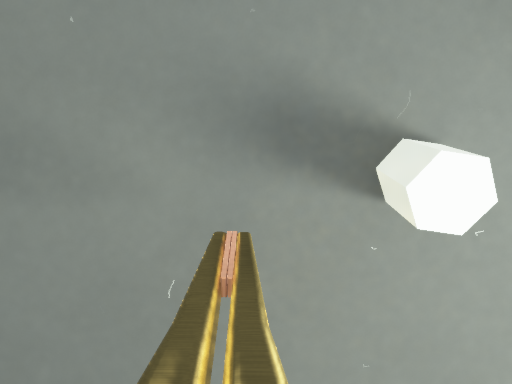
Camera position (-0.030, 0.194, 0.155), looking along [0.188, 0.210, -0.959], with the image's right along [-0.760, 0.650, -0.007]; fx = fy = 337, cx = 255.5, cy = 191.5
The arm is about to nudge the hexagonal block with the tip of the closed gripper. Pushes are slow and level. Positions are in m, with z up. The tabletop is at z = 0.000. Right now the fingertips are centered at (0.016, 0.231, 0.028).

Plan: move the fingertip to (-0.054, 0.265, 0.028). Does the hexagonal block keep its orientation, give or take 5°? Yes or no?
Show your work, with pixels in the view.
The push goes from (232, 239) to (423, 196).
In the view, it goes mostly right.
The center of mass is at (430, 182). Projected to the push's height, it's at (443, 190).
The push's line passes through the center of mass.
Pushing right, through the center of mass, slides it with almost no turn.
Answer: Yes
